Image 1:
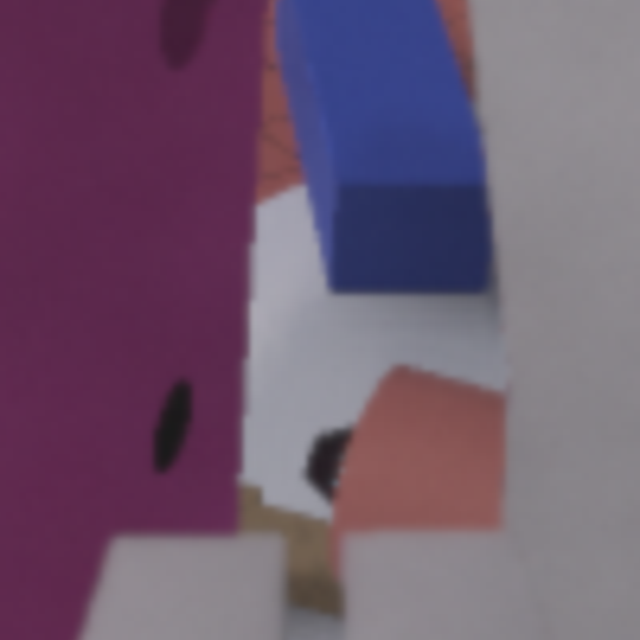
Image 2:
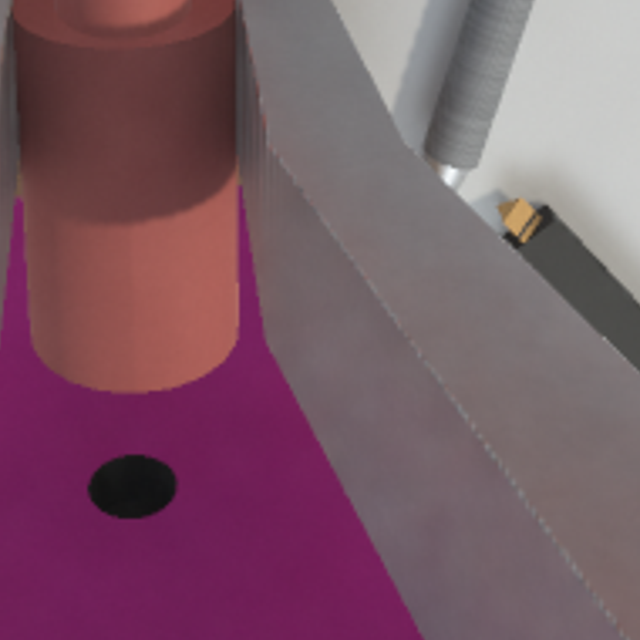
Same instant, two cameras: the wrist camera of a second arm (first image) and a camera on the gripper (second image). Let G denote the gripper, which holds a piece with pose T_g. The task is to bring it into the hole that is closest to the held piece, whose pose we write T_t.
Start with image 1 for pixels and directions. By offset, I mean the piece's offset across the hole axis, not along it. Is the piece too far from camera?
No
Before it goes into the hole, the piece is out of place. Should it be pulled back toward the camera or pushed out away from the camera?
Pushed out
